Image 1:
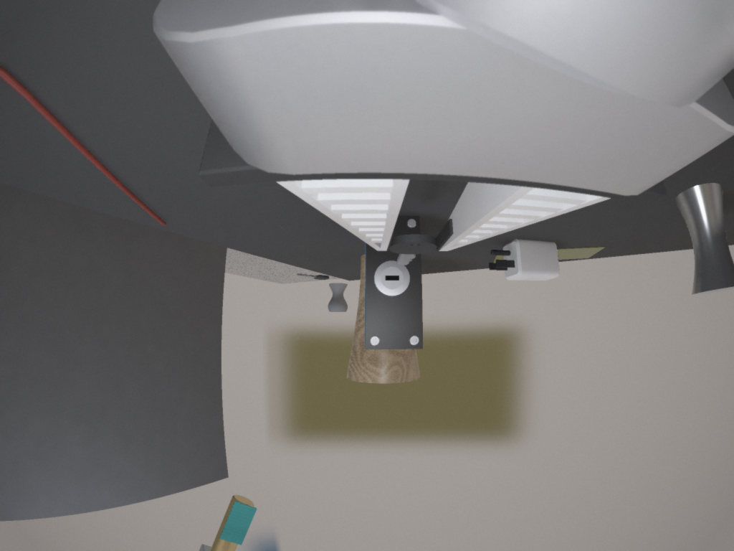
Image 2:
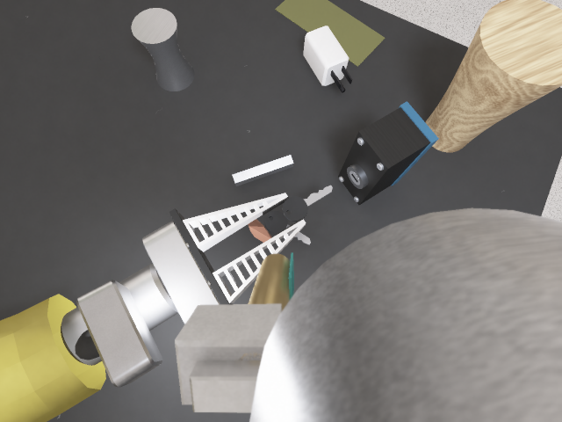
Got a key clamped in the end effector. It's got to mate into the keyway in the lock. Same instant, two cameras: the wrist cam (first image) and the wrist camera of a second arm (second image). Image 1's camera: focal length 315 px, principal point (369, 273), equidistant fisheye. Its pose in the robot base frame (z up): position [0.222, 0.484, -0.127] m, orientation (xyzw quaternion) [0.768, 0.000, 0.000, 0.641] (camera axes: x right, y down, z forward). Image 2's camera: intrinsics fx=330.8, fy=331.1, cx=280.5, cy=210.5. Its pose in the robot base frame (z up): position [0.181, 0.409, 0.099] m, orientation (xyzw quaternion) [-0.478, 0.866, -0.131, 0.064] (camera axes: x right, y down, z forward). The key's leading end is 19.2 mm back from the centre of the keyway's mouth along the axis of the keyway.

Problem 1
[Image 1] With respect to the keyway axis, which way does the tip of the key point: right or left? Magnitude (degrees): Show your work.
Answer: Tip at (403, 263)
30 mm back along its center line: (410, 249)
If it were straight, that would be at (410, 249)
The difference has a component of 0.0 px right
At about 2.17 px/mm, that's 0.0 / 2.17 = 0.0 mm
Its back end leans asin(0.0 / 30) = 0° that way
Answer: 0°

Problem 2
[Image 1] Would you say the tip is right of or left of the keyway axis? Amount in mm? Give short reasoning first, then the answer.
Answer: Tip at (403, 263), keyway at (392, 278)
Gap along the axis ≈ 19.2 mm
Pushed straight in, it lands at (400, 269)
Its miss has a component of 8.4 px right
Scale that way ≈ 1.64 px/mm
Offset = 8.4 / 1.64 = 5.1 mm
Answer: right, 5.1 mm

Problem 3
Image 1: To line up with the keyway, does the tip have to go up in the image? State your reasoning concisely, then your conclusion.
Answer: Tip at (403, 263), keyway at (392, 278)
Gap along the axis ≈ 19.2 mm
Pushed straight in, it lands at (400, 269)
Its miss has a component of 8.3 px up in the image
Scale that way ≈ 1.63 px/mm
Offset = 8.3 / 1.63 = 5.1 mm
Answer: no

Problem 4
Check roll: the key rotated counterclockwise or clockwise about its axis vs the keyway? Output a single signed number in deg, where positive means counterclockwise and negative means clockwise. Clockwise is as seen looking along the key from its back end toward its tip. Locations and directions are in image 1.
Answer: 0
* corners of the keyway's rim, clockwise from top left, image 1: (385, 275), (399, 275), (399, 280), (385, 280)
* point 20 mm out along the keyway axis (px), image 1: (394, 271)
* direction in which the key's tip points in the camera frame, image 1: [0.00, 0.18, 0.98]
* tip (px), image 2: (331, 186)
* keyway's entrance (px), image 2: (354, 178)
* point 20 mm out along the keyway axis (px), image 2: (335, 189)
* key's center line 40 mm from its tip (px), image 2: (292, 210)
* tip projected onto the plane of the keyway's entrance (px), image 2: (349, 175)
